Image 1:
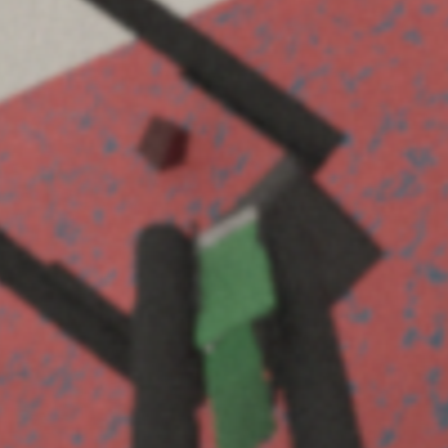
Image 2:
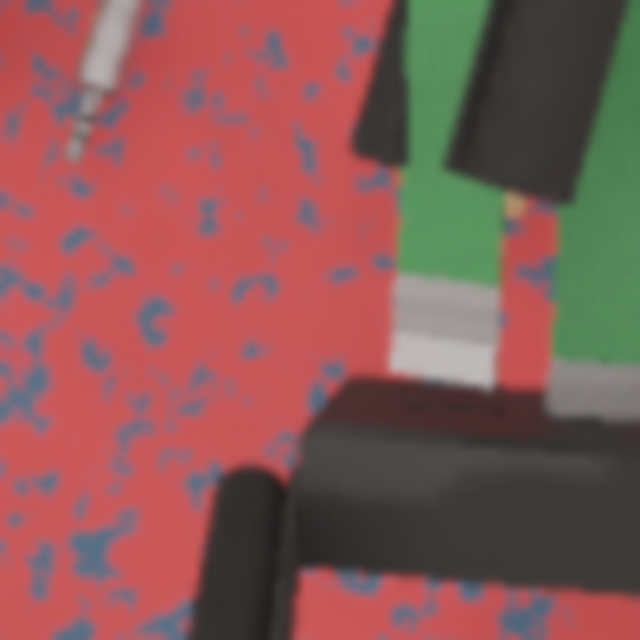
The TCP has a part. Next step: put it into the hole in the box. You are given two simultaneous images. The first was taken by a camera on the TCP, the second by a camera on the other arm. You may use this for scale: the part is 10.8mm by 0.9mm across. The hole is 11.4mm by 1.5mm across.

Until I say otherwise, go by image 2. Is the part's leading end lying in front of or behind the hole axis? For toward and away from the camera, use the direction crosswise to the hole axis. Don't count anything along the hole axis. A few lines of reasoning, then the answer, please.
Image 2: leading end at [442, 377], hole at [451, 405]
Image 1: leading end at [227, 222], hole at [286, 266]
Let g be the gap along the axis, d the offset away from image 2's camera, and s the offset to the right in image 2
s ≈ -1.0 mm
In image 2 it looks 2.8 mm out along the axis: 0.97 g + 0.25 d = 2.8
In image 1 it looks -10.8 mm out along the axis: 0.31 g + 0.83 d + 0.47 s = -10.8
Solving: g = 6.7 mm, d = -15.0 mm
Final answer: in front
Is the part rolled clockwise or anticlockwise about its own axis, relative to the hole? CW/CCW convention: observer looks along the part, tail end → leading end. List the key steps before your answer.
Across its leading end, its midline runs from [392, 369] to [493, 385]
Matched to the hole, that would run from [389, 372] to [496, 382]
So it's rolled about 14° clockwise
Final answer: clockwise
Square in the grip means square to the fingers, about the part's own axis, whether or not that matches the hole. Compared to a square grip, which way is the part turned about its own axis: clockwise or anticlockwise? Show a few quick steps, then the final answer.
Across its leading end, its midline runs from [392, 369] to [493, 385]
Square in the fingers, that would run from [411, 363] to [476, 391]
So it's rolled about 31° anticlockwise
Final answer: anticlockwise
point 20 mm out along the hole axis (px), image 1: [300, 300]
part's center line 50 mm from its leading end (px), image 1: [235, 307]
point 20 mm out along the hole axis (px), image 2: [459, 223]
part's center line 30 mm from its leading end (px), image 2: [459, 74]
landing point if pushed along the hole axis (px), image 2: [439, 442]
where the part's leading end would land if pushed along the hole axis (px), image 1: [225, 213]
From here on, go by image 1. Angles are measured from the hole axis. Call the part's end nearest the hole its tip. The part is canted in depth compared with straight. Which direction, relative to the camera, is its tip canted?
Away from the camera
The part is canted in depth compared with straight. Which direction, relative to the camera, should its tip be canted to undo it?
Toward the camera
